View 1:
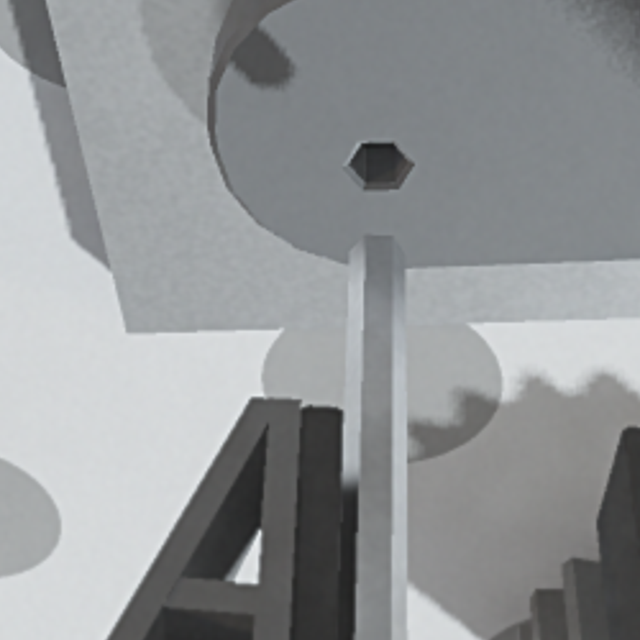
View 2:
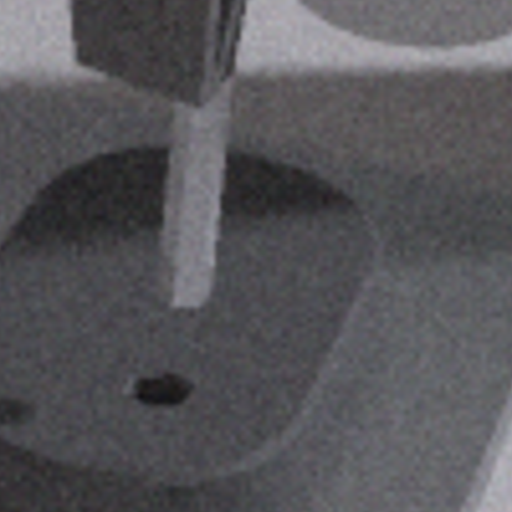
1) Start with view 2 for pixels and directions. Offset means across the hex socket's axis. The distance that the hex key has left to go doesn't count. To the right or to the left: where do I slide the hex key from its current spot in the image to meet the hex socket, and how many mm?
To the left, 1.1 mm
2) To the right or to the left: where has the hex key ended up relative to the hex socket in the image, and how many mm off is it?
To the right, 1.1 mm
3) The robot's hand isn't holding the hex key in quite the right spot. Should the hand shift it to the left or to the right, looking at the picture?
It should shift it to the left.
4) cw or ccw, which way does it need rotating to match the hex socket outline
ccw
